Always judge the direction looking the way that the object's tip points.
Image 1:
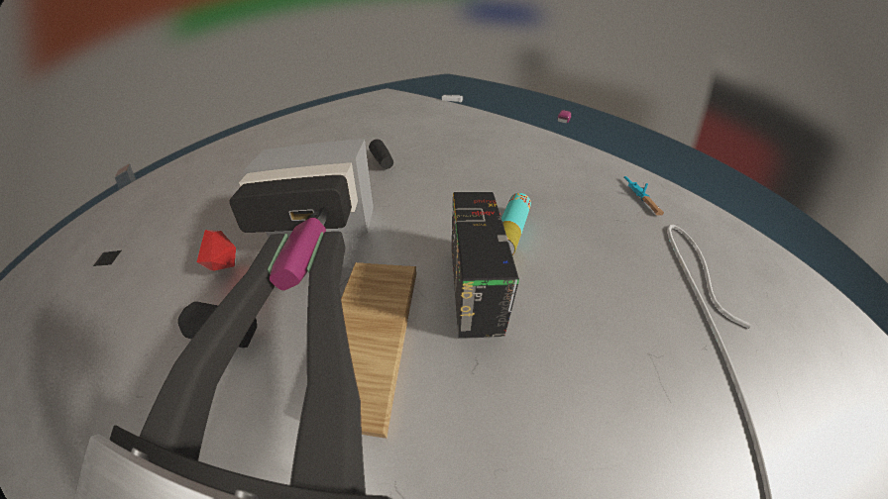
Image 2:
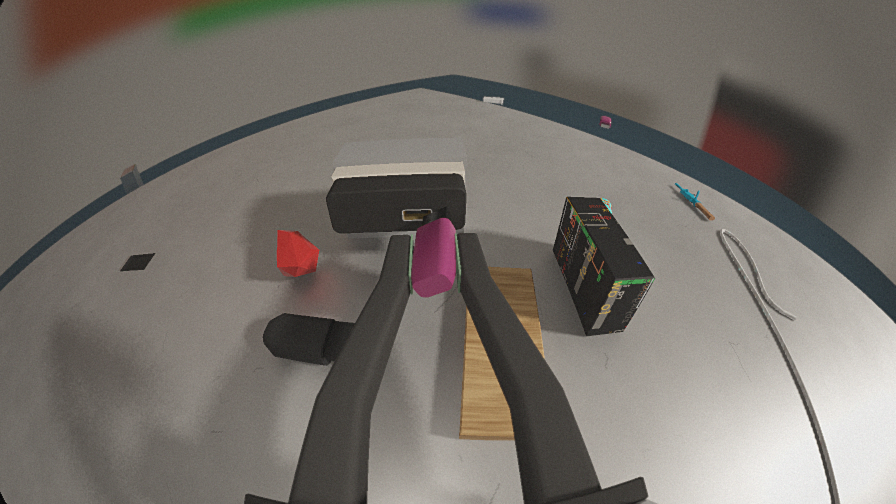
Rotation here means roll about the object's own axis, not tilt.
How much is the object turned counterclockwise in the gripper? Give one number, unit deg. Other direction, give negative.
28

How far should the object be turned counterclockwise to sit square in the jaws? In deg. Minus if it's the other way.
-28
